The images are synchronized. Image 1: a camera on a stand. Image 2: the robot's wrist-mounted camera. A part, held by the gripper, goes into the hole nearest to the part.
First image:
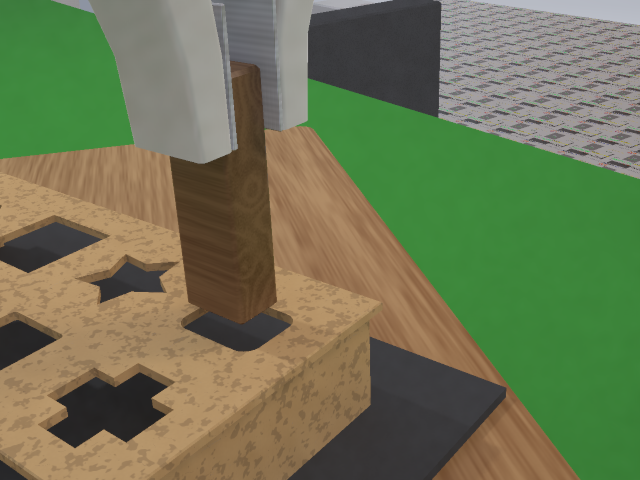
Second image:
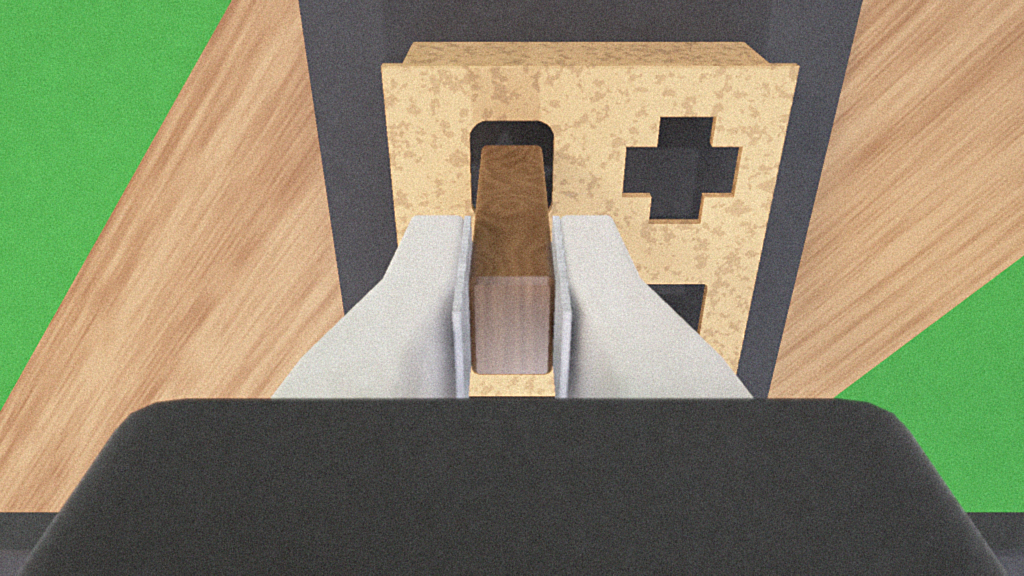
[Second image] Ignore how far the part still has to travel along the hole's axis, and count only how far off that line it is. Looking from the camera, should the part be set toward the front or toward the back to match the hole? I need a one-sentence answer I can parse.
It should be set toward the front.
